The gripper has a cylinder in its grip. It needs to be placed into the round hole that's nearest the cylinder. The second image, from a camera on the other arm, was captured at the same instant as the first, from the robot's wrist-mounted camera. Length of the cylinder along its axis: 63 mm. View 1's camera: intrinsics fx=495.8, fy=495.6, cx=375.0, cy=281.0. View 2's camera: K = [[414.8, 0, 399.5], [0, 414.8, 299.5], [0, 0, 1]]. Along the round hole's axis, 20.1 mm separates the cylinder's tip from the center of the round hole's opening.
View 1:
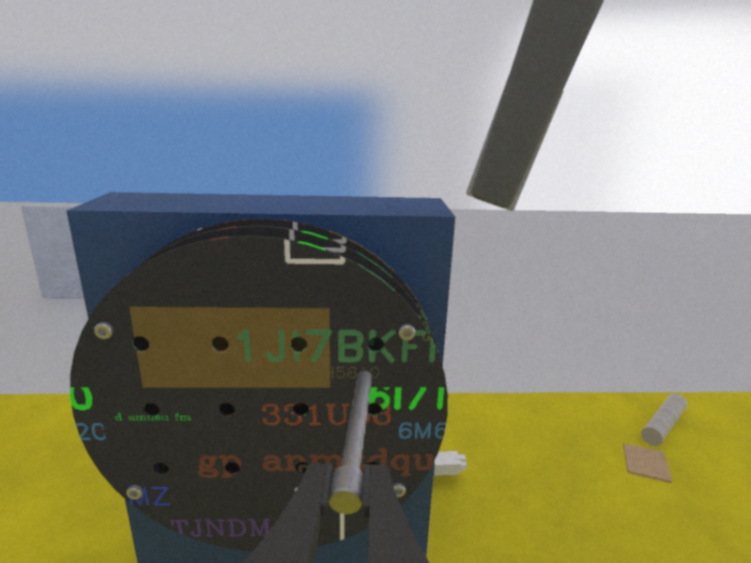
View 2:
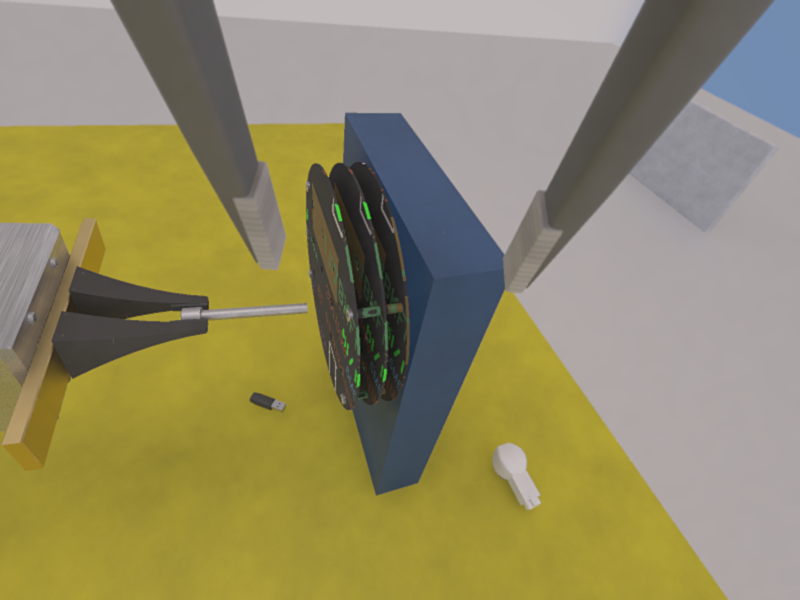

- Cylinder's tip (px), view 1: (364, 377)
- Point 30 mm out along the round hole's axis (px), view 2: (289, 314)
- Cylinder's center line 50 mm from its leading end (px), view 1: (350, 469)
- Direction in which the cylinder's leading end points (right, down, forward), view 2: [0.97, -0.07, 0.25]
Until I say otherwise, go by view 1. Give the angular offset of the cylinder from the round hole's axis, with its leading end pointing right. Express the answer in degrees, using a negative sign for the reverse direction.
6
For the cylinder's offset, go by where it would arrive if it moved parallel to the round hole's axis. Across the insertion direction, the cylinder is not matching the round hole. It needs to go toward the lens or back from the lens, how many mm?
Toward the lens, 2.7 mm.
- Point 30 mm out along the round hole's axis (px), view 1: (379, 384)
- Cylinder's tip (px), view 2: (307, 308)
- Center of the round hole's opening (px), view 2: (345, 305)
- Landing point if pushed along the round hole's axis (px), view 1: (363, 351)
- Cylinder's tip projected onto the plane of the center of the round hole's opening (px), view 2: (342, 303)
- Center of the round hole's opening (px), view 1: (375, 345)
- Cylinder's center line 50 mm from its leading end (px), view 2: (209, 315)
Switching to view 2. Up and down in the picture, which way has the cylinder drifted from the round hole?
Up
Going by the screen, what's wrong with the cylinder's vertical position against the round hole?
It's high
